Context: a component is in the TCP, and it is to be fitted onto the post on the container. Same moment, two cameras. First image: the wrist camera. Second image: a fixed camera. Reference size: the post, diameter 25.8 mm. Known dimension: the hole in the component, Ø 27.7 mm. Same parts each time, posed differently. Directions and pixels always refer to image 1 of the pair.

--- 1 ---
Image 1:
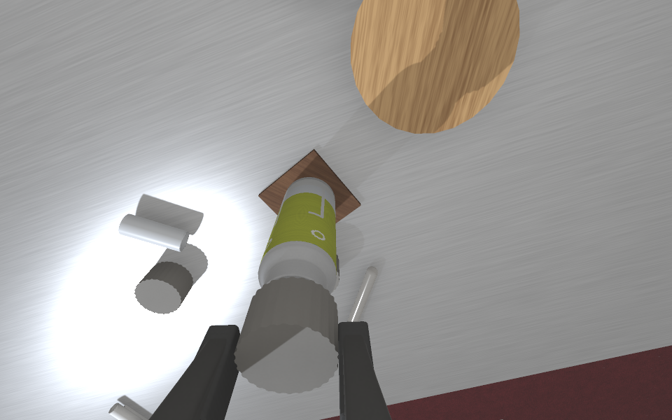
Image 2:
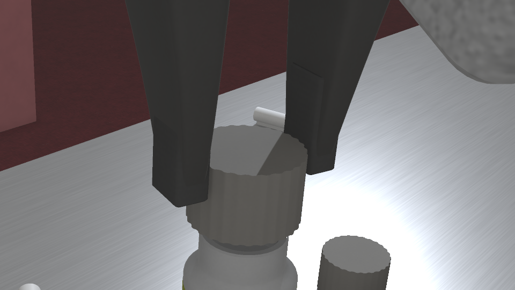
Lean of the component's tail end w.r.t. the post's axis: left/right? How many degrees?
0.5° right
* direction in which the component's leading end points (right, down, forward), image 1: [-0.02, -0.45, 0.89]

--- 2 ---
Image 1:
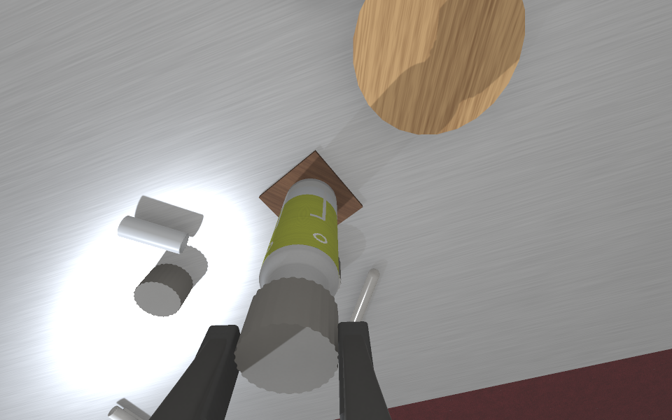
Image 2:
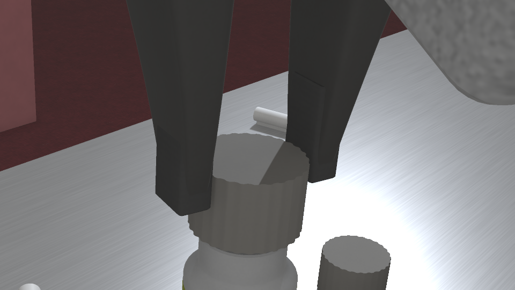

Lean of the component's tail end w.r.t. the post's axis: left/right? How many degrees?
0.0°
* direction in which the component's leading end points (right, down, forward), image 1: [-0.01, -0.44, 0.90]
